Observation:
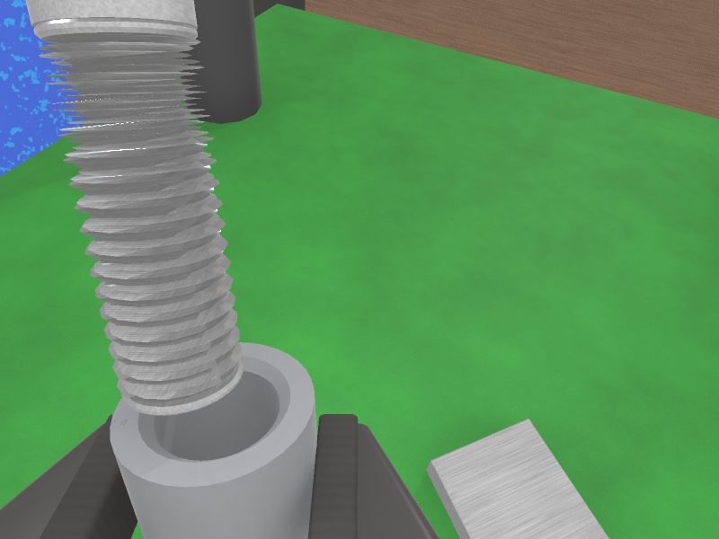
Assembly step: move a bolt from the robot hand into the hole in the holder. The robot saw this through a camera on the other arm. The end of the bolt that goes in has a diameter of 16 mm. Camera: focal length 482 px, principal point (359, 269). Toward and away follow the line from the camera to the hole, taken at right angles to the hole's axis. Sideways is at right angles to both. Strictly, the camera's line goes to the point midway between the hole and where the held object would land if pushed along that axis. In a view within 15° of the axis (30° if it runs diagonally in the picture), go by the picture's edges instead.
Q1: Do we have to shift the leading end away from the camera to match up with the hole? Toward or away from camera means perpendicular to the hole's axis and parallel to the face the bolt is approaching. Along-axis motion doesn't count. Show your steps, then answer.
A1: Leading end at (185, 381), hole at (216, 401)
Gap along the axis ≈ 3.0 mm
Pushed straight in, it lands at (188, 398)
Its miss has a component of 10.6 px away from the camera
Scale that way ≈ 4.88 px/mm
Offset = 10.6 / 4.88 = 2.2 mm
Answer: No

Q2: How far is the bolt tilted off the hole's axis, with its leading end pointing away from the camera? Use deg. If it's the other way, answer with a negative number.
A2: -8

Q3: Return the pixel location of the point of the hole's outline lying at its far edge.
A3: (207, 365)

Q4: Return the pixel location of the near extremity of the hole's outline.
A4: (227, 447)

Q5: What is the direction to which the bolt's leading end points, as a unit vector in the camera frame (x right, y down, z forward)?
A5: [0.03, 0.94, 0.35]

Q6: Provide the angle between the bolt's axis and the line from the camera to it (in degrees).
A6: 59°

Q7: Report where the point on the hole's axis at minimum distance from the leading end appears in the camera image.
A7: (213, 385)
